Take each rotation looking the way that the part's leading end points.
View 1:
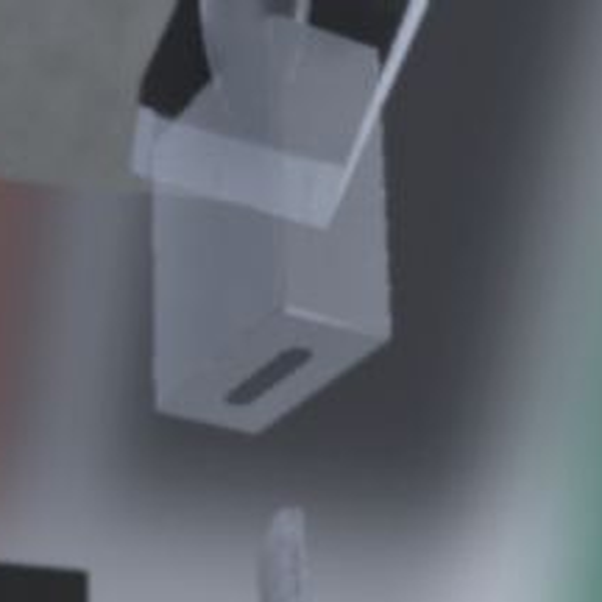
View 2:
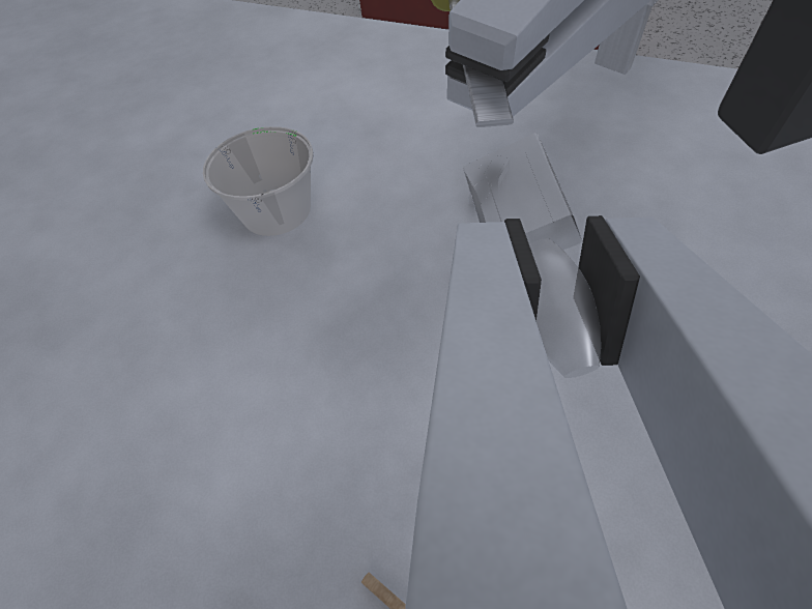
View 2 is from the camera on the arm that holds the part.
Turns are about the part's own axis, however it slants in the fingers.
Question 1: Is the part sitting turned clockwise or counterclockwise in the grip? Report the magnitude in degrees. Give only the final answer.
24 deg counterclockwise
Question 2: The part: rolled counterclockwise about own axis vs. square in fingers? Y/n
yes
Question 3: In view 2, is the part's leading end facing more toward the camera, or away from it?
away
